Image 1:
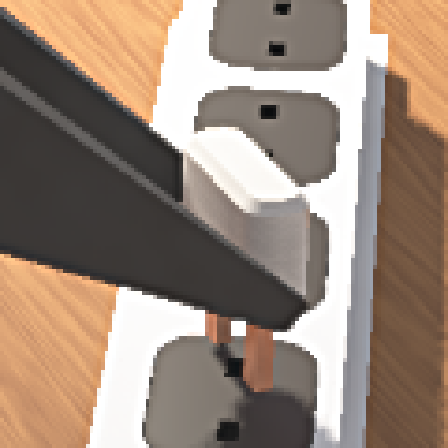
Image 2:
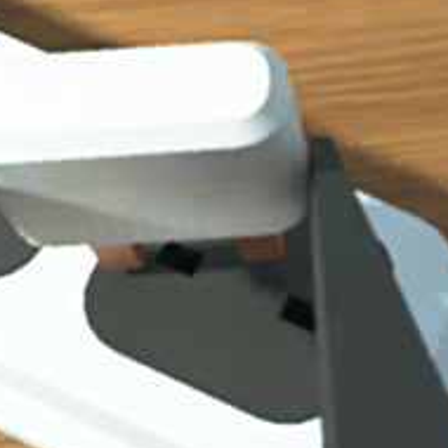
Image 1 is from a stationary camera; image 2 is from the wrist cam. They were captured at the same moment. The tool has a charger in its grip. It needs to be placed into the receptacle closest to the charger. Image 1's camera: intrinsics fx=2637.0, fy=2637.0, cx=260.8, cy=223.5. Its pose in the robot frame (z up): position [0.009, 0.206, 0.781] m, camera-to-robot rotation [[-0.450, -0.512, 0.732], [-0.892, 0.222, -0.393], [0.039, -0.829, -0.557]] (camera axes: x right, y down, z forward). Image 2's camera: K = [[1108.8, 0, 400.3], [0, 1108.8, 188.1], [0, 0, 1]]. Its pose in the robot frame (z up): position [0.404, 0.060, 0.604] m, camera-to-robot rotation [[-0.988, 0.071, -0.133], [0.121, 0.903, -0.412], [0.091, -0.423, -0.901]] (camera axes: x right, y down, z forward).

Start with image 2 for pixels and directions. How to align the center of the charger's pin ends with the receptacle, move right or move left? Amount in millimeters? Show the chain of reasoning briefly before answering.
Tip at (194, 254), receptacle at (241, 285)
Gap along the axis ≈ 3.7 mm
Pushed straight in, it lands at (196, 262)
Its miss has a component of 40.6 px left
Scale that way ≈ 6.31 px/mm
Offset = 40.6 / 6.31 = 6.4 mm
Final answer: 6.4 mm right
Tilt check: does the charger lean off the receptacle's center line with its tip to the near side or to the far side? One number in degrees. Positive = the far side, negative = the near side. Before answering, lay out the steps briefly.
Tip at (194, 254)
30 mm back along its center line: (147, 160)
If it were straight, that would be at (177, 171)
The difference has a component of 16.2 px to the far side
At about 6.66 px/mm, that's 16.2 / 6.66 = 2.4 mm
Its back end leans asin(2.4 / 30) = 5° that way, so its tip points to the near side
Final answer: -5
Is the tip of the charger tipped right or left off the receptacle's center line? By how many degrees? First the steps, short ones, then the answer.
Tip at (194, 254)
30 mm back along its center line: (147, 160)
If it were straight, that would be at (177, 171)
The difference has a component of 27.7 px left
At about 7.61 px/mm, that's 27.7 / 7.61 = 3.6 mm
Its back end leans asin(3.6 / 30) = 7° that way, so its tip points right
Final answer: 7° right
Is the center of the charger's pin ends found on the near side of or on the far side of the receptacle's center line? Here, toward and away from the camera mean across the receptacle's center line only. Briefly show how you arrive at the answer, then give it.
Image 2: tip at (194, 254), receptacle at (241, 285)
Image 1: tip at (237, 362), receptacle at (232, 398)
Let g be the gap along the axis, d the offset away from image 2's camera, and s the offset to the right in image 2
s ≈ -6.4 mm
In image 2 it looks 5.8 mm out along the axis: 0.35 g + 0.94 d + 0.05 s = 5.8
In image 1 it looks 7.9 mm out along the axis: 0.79 g + 0.33 d - 0.51 s = 7.9
Solving: g = 3.7 mm, d = 5.1 mm
Final answer: Far side
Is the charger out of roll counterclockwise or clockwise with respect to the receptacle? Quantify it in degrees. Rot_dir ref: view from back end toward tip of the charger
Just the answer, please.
27° counterclockwise
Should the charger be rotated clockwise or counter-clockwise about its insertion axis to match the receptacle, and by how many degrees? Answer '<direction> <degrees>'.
clockwise 27
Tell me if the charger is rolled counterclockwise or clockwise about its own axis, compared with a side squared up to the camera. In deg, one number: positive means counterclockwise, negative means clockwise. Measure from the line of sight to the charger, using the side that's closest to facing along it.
-25
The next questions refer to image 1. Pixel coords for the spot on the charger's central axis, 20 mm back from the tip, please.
(241, 279)
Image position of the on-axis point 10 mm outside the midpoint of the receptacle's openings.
(233, 361)
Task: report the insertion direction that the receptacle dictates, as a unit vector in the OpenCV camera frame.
[-0.04, 0.83, 0.56]
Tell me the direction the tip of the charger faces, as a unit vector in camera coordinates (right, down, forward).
[-0.04, 0.90, 0.43]
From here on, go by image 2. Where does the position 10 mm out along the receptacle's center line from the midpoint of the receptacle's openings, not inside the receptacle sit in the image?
(238, 263)
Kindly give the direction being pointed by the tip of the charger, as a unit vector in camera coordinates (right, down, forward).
[0.05, 0.47, 0.88]
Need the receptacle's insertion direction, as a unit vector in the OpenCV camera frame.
[-0.09, 0.42, 0.90]
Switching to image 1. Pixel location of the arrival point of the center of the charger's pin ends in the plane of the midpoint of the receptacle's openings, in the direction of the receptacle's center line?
(237, 375)
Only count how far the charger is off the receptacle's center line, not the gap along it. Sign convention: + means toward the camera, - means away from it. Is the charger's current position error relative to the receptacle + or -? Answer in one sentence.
The error is -.
